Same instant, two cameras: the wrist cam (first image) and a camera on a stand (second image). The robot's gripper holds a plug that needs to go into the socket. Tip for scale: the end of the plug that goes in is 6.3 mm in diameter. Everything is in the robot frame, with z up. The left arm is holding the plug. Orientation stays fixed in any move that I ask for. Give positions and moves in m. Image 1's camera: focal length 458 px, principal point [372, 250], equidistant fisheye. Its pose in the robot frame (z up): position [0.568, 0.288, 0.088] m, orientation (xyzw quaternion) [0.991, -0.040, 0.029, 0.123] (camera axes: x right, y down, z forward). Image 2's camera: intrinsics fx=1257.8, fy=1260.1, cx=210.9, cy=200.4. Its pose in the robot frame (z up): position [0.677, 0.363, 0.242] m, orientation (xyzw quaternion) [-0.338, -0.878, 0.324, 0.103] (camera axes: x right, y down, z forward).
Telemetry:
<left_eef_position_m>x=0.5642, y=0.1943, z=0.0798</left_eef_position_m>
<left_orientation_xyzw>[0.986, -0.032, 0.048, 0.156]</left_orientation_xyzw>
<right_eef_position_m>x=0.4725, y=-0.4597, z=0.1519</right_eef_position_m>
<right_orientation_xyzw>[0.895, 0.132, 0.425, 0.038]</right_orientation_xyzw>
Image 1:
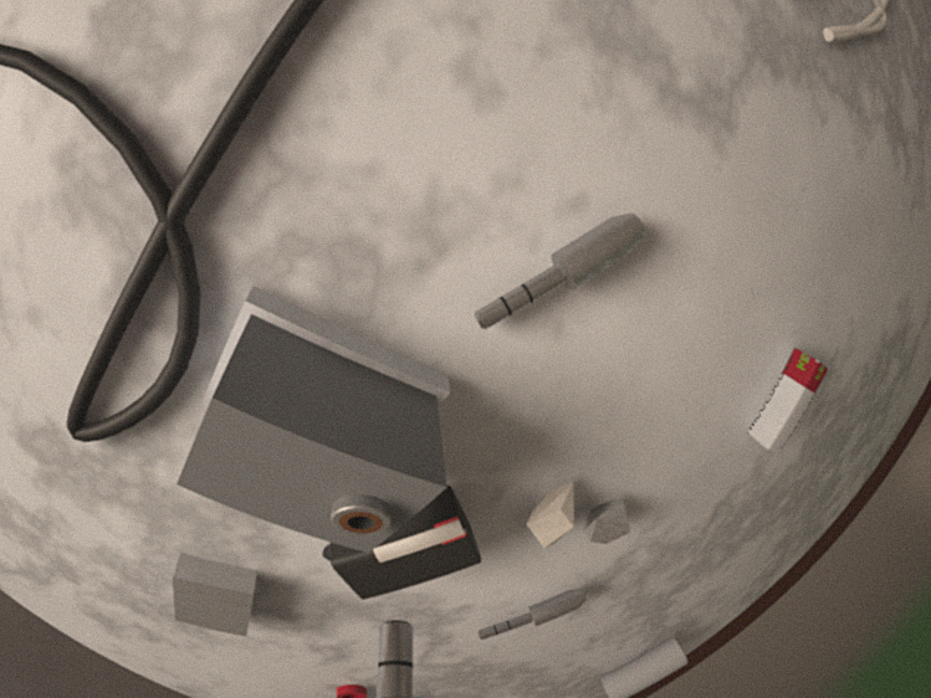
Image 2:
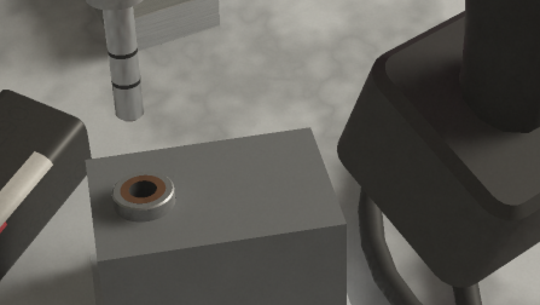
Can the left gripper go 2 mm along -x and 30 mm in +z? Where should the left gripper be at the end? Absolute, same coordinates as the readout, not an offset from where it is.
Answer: x=0.5622, y=0.1943, z=0.1098

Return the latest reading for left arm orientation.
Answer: [0.986, -0.032, 0.048, 0.156]
